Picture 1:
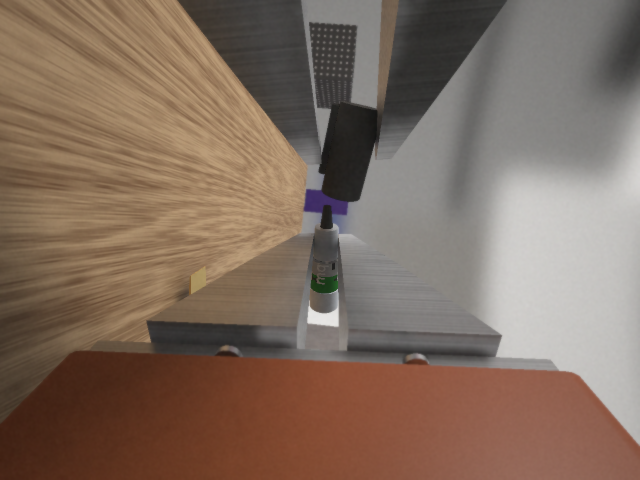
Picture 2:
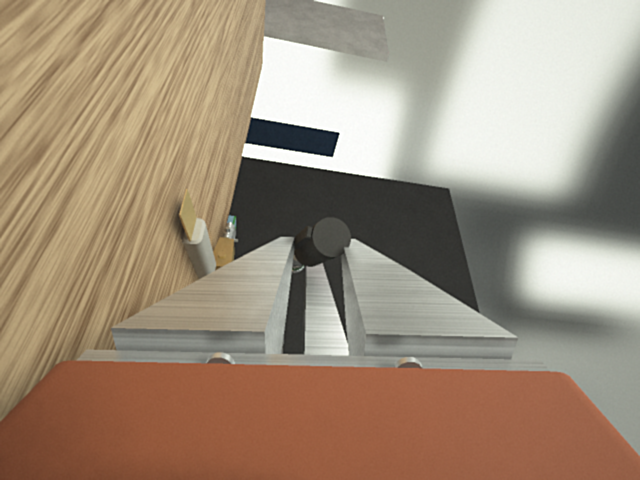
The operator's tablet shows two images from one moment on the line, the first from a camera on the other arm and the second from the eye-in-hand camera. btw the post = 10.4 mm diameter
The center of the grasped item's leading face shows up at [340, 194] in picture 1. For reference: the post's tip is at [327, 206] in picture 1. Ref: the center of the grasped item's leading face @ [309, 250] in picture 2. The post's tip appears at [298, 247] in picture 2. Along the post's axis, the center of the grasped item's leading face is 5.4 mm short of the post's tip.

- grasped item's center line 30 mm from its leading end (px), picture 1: [360, 111]
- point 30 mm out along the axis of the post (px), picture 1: [330, 125]
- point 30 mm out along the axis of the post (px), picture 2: [303, 233]
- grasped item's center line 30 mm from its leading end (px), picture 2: [330, 237]
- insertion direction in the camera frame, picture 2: [-0.12, 0.20, 0.97]
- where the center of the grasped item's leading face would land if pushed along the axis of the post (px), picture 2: [308, 252]
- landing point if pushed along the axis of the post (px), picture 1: [339, 208]
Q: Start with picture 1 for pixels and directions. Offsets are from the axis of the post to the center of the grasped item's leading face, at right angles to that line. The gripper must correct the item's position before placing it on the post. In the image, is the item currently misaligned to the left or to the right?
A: To the right
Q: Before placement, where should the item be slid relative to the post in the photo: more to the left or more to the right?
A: It should be slid more to the left.
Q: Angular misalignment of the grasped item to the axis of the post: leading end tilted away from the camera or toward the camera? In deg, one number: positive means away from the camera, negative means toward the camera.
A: 0
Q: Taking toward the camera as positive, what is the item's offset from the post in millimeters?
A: 2.1 mm
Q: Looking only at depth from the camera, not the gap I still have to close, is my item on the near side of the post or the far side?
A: It's on the near side.
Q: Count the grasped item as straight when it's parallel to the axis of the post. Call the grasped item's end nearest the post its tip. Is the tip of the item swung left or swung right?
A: It's swung left.
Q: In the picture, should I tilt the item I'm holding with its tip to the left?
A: No
